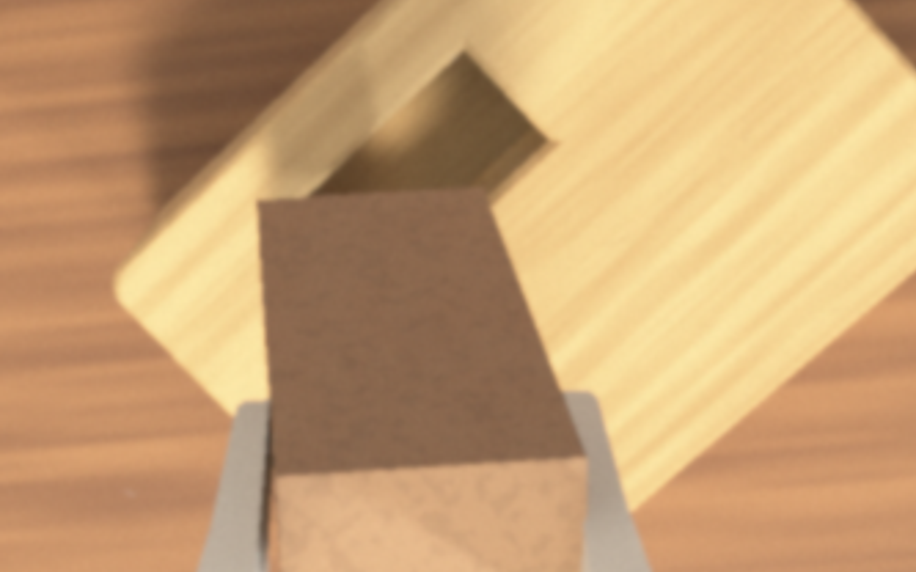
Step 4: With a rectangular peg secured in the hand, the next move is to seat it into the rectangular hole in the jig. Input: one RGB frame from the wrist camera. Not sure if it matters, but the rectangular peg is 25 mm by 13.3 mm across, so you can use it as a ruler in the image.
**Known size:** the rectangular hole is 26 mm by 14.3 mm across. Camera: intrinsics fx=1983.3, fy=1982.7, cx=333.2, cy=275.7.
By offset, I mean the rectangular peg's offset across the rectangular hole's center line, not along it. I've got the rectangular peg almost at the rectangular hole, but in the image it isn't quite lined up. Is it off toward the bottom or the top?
bottom
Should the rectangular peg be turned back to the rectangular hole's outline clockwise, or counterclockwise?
counterclockwise
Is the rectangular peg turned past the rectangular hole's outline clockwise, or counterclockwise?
clockwise
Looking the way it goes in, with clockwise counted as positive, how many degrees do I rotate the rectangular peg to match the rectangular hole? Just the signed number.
-42
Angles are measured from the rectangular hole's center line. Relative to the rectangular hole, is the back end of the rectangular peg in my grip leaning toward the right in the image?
Yes
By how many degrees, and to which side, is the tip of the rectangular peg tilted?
7° to the left
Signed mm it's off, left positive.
5.4 mm
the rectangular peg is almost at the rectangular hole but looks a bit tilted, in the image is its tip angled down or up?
its tip is angled up.
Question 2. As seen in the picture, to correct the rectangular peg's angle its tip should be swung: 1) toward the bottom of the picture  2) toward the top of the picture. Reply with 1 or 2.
1
